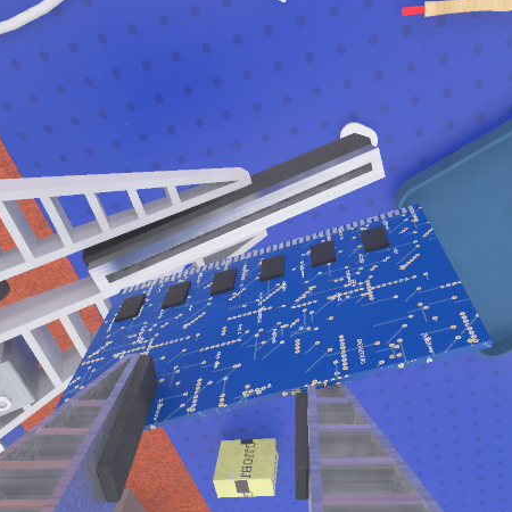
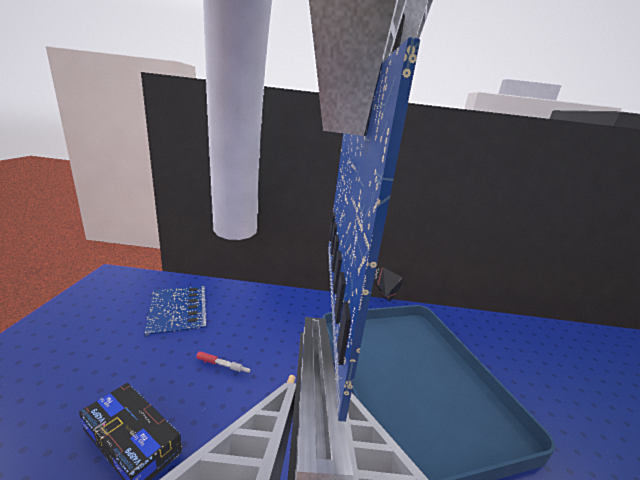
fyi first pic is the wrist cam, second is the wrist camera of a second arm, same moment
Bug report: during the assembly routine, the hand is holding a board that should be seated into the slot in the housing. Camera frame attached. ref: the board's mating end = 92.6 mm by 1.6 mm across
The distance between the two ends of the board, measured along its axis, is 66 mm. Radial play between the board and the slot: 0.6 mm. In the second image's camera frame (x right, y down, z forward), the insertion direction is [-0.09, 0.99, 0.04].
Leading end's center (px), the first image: (264, 250)
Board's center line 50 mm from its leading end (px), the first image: (252, 352)
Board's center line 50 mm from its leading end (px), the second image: (356, 146)
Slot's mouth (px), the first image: (244, 221)
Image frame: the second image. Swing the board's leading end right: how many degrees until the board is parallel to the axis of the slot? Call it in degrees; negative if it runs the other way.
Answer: 2
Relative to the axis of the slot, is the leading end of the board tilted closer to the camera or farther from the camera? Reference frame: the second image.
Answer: Farther
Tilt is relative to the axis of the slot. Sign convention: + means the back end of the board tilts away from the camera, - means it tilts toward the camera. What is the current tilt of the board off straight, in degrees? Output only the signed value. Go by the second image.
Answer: -19
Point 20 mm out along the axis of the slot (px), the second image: (323, 300)
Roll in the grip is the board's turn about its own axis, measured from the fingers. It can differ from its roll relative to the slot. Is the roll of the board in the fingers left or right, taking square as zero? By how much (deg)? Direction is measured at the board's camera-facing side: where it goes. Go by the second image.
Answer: Right, 17°
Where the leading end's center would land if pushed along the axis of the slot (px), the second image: (327, 359)
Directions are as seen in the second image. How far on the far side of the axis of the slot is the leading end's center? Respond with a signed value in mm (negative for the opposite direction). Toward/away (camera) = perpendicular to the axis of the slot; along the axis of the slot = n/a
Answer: 0.3
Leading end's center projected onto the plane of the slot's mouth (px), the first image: (248, 230)
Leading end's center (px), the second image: (333, 300)
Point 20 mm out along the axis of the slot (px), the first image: (259, 239)
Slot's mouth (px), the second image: (317, 358)
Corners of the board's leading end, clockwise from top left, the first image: (128, 286), (410, 205), (411, 210), (130, 291)
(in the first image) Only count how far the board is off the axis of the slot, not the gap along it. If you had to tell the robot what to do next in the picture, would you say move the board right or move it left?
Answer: I'd say move it left.
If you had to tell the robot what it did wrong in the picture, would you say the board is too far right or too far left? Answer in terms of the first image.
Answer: I'd say it's too far right.
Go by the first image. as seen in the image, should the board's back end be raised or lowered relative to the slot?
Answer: it should be raised.
